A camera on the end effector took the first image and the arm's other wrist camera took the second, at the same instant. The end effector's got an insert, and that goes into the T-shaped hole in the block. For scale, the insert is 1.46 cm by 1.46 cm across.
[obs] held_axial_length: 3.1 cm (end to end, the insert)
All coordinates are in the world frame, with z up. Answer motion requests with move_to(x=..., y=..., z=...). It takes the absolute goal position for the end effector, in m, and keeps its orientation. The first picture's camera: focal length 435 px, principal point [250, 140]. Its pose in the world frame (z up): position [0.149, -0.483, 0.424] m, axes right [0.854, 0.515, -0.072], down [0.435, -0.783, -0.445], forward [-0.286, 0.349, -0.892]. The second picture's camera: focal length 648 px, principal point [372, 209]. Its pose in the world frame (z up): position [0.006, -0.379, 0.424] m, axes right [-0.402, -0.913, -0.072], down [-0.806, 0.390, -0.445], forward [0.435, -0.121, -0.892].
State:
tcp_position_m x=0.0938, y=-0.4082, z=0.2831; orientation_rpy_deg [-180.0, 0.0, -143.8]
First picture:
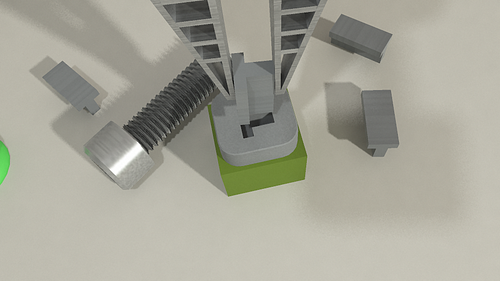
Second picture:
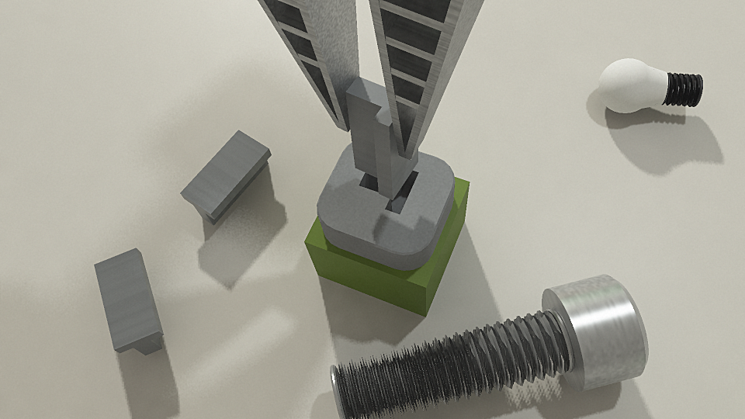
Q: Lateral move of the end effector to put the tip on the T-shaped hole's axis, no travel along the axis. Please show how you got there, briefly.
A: Now at x=0.0938, y=-0.4082, z=0.2831
Move by x=0.0004, y=-0.0006, z=0.0000
x: 0.0938 + 0.0004 = 0.0942
y: -0.4082 - 0.0006 = -0.4088
z: 0.2831 + 0.0000 = 0.2831
=> move_to(x=0.0942, y=-0.4088, z=0.2831)
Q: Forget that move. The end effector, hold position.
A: move_to(x=0.0938, y=-0.4082, z=0.2831)
